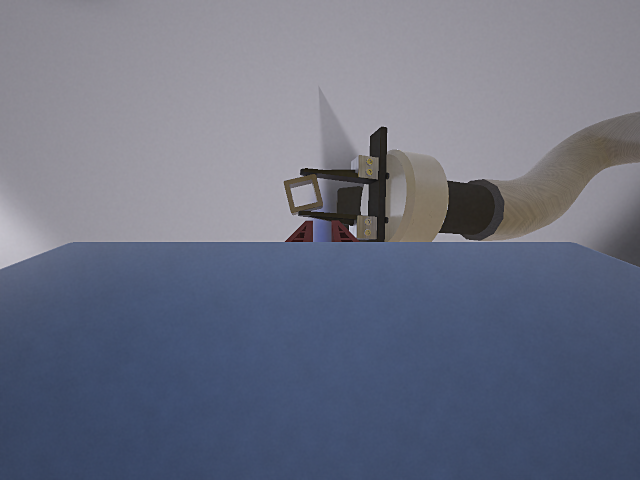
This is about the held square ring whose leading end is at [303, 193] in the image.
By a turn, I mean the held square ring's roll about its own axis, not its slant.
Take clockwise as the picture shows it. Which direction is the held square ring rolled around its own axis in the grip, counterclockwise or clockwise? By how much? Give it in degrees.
Counterclockwise, 16°
